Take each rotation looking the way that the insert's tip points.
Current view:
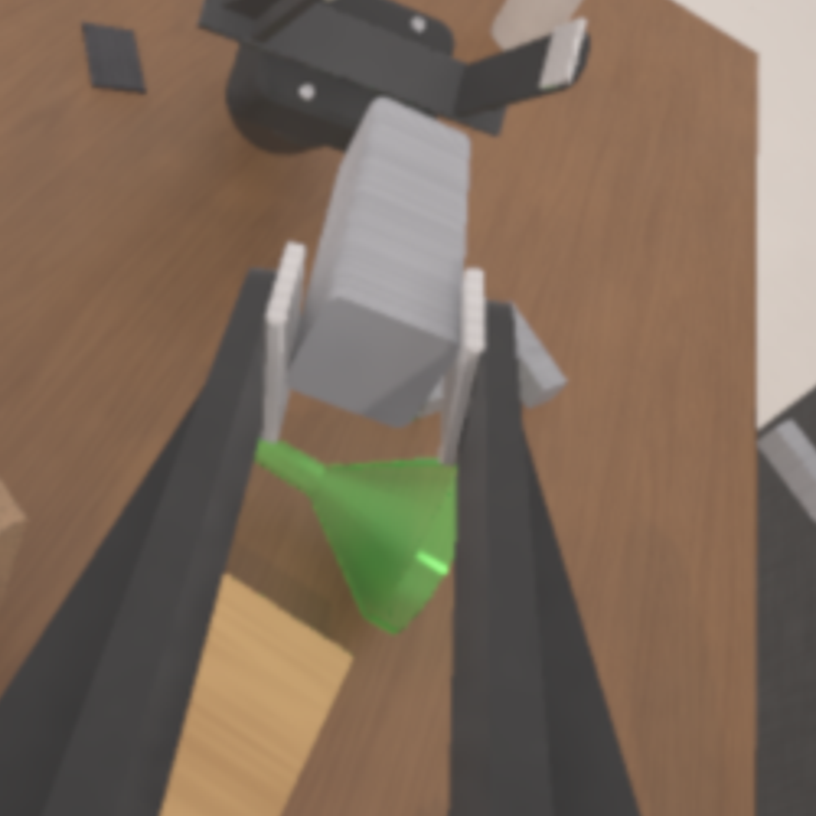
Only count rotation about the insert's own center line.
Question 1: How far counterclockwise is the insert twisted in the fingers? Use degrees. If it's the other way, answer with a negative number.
-18
